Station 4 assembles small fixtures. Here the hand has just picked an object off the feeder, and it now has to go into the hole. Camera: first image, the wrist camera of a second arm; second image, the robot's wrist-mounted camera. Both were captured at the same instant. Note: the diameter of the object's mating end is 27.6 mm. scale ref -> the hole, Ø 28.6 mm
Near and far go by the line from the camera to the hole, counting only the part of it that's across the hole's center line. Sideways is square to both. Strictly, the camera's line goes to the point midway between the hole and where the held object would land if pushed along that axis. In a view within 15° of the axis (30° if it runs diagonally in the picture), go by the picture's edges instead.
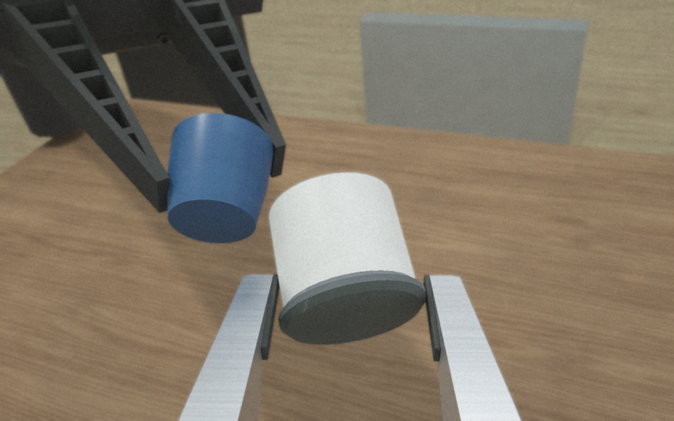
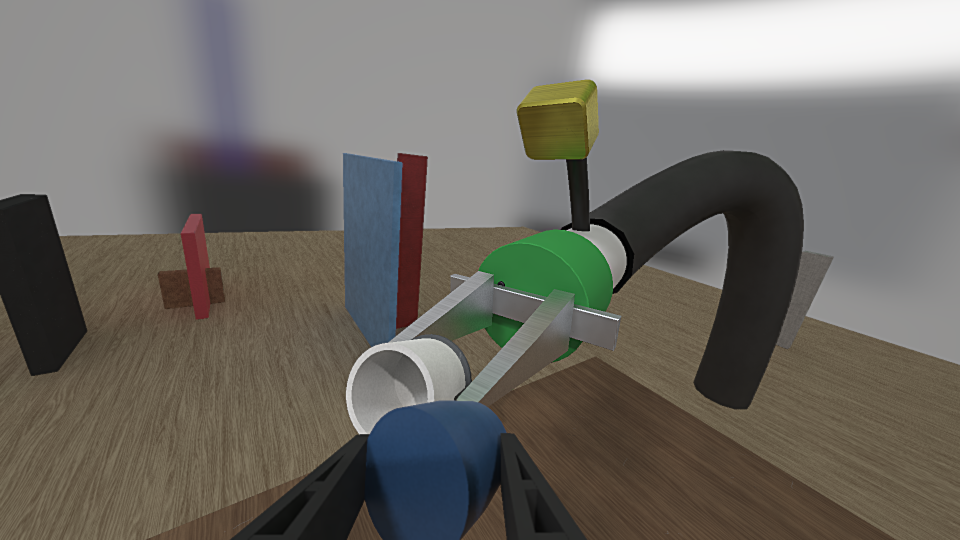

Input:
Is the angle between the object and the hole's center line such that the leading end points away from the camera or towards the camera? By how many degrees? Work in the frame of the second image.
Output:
Towards, 8°

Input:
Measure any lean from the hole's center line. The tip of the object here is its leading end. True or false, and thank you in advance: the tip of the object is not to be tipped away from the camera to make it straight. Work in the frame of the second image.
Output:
False

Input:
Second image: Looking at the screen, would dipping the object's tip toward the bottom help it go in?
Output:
No

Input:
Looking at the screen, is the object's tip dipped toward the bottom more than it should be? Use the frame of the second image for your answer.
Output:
Yes

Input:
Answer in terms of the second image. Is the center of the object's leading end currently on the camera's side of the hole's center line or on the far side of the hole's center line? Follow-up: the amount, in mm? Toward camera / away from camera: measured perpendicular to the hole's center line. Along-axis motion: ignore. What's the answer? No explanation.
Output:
Camera's side, 19.9 mm

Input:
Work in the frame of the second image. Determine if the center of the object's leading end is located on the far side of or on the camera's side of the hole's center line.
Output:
Camera's side
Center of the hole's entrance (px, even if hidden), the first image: (330, 209)
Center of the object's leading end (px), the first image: (212, 222)
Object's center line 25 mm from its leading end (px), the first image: (222, 148)
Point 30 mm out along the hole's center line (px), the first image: (312, 122)
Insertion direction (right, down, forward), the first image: [0.19, 0.84, -0.50]
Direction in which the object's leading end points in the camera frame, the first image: [-0.01, 0.85, -0.52]
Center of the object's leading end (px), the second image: (472, 445)
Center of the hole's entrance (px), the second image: (387, 395)
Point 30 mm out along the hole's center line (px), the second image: (313, 423)
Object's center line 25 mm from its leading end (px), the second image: (411, 479)
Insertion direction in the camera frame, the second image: [0.33, 0.14, 0.94]
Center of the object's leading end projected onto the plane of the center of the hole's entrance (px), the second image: (476, 440)
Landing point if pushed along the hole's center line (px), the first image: (213, 233)
